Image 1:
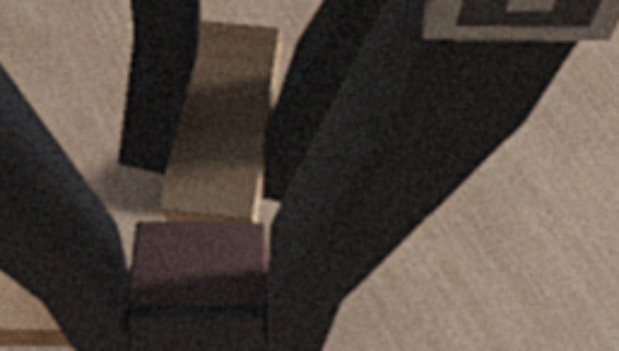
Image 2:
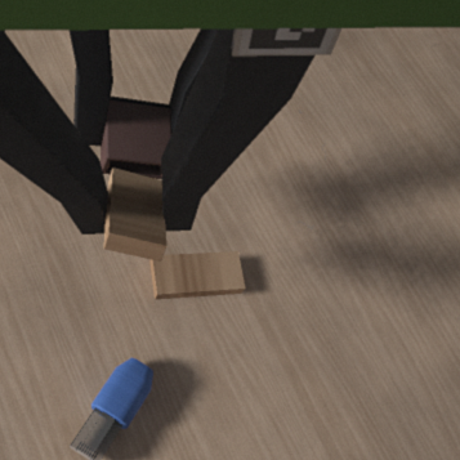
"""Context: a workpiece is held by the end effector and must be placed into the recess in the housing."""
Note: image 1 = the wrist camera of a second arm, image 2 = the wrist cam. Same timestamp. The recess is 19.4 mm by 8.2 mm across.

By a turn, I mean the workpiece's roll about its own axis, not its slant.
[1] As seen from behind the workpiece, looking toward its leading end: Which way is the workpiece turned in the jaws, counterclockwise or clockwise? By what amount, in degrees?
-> Clockwise, 19 degrees
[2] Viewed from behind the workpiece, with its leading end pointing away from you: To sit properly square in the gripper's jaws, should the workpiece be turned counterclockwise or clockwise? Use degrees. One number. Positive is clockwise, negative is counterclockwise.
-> -19
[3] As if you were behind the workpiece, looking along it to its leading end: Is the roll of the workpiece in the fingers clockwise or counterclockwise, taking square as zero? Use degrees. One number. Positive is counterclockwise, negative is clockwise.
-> -19
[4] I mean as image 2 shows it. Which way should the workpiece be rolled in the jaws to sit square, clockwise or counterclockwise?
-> Counterclockwise
